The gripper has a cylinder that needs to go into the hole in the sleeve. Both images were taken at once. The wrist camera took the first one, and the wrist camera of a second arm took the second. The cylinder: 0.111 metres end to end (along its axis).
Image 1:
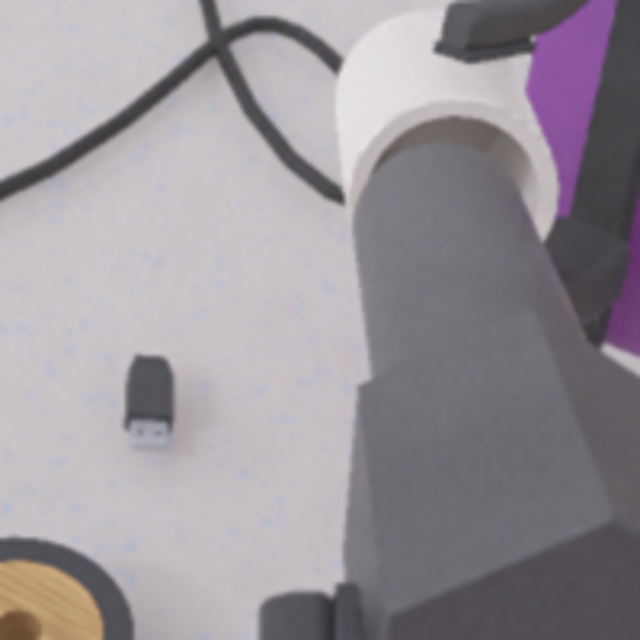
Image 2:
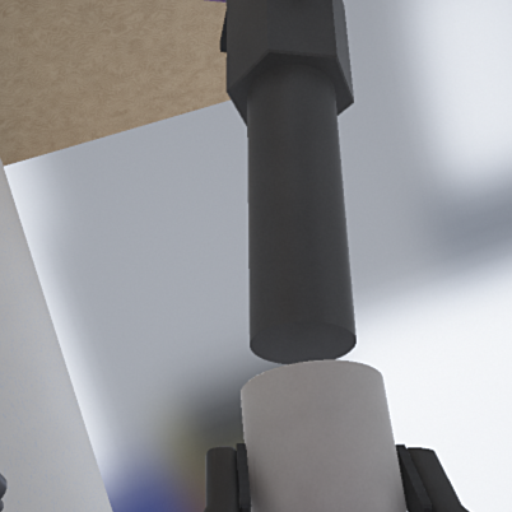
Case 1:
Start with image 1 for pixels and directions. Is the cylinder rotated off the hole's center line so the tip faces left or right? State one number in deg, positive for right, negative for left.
-1
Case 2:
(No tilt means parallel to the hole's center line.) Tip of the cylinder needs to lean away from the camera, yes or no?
No
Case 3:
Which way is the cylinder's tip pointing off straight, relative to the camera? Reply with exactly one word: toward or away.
away
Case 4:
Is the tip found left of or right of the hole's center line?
left
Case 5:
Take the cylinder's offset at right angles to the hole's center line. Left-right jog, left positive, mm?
-2.6 mm
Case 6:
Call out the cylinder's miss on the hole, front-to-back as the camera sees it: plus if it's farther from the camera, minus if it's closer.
-1.0 mm
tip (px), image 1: [439, 226]
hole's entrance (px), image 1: [452, 198]
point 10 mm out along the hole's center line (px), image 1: [459, 226]
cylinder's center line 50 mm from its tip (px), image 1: [482, 379]
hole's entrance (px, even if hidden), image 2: [311, 386]
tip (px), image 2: [302, 344]
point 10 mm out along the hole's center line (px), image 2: [305, 342]
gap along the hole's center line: 10.7 mm
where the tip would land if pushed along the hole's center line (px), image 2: [308, 390]
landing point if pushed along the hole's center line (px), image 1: [432, 196]
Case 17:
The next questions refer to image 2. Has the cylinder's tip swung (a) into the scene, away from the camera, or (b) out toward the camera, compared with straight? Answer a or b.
b
